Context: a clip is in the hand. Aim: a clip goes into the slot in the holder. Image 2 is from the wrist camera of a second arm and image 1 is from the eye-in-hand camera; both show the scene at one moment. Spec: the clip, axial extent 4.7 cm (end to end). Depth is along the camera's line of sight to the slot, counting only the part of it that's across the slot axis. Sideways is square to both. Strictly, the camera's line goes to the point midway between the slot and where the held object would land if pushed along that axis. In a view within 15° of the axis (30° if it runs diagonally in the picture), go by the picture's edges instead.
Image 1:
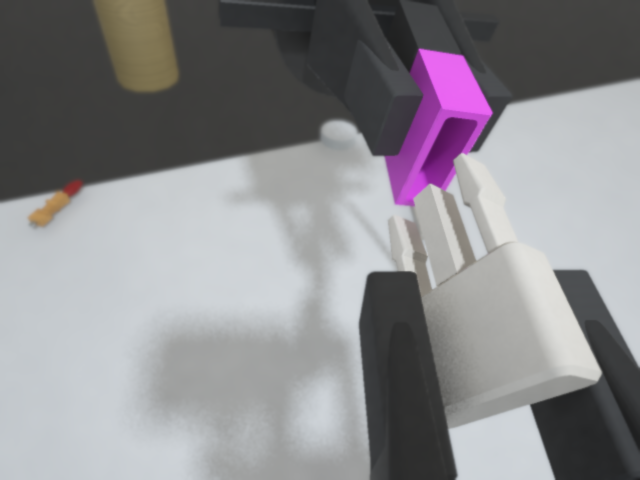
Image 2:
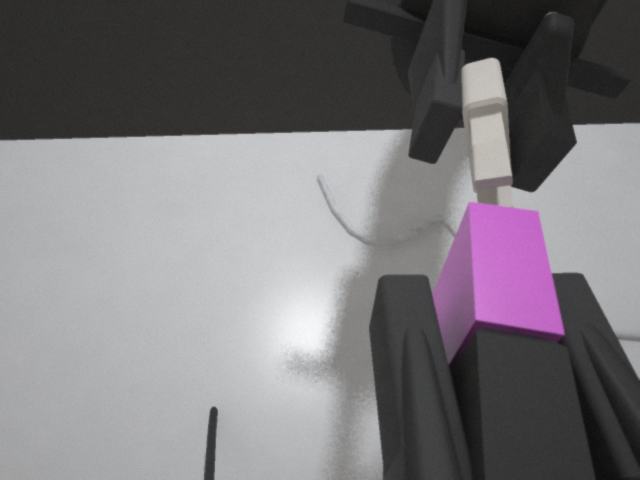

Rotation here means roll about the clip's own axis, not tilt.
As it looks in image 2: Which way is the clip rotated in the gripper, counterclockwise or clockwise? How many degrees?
Counterclockwise, 31°
